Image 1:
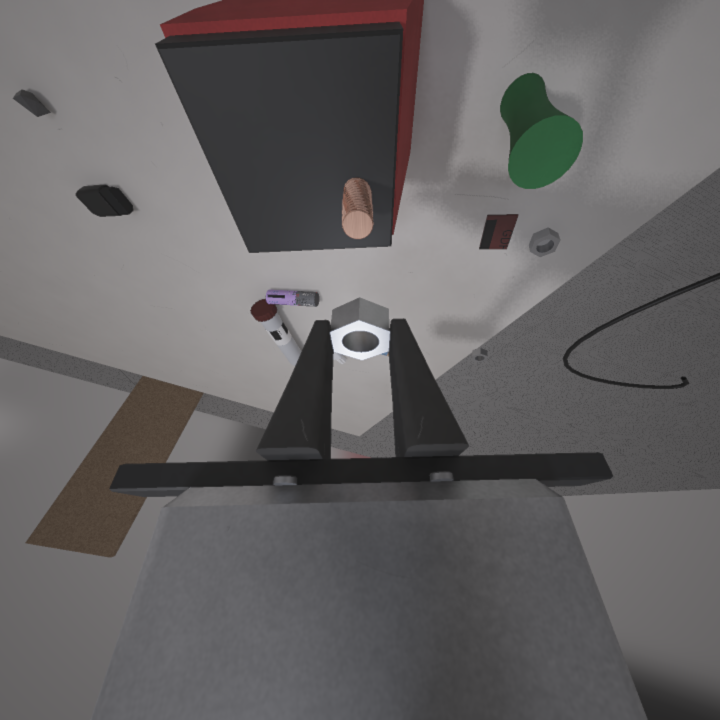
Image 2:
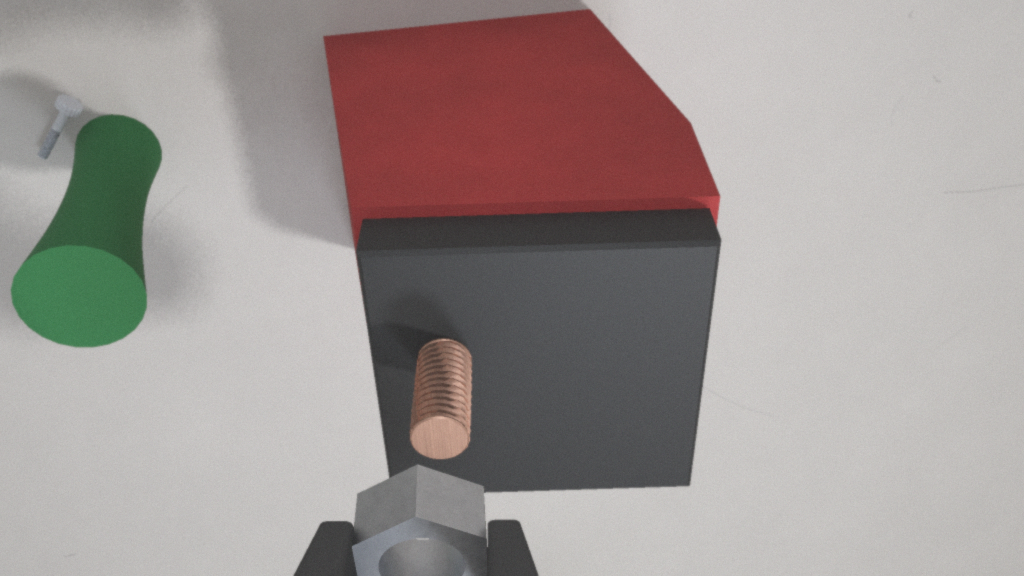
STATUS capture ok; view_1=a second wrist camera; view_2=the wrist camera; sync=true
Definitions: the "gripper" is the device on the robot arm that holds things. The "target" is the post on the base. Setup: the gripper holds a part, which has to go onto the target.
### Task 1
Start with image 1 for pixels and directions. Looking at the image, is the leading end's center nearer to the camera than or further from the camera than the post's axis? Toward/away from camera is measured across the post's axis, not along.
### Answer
further
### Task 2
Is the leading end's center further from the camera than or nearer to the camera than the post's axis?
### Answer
further
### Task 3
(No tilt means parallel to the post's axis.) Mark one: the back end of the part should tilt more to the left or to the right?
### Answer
right
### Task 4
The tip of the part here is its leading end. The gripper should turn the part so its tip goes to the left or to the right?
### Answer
So the tip goes to the left.
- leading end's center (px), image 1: [361, 319]
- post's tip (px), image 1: [357, 225]
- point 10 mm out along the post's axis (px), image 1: [358, 241]
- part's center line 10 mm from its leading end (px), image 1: [360, 341]
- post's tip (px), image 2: [439, 439]
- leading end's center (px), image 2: [423, 512]
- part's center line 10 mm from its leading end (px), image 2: [422, 565]
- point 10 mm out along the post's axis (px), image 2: [437, 477]
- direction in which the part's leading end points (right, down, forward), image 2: [-0.06, -0.58, 0.81]
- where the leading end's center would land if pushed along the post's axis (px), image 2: [433, 377]
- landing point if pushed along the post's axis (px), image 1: [359, 261]
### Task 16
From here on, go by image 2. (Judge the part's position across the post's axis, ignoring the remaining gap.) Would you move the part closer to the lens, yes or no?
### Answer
No
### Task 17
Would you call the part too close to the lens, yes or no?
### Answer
Yes
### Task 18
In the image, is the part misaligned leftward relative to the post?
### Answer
Yes
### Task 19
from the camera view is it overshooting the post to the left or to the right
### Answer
to the left
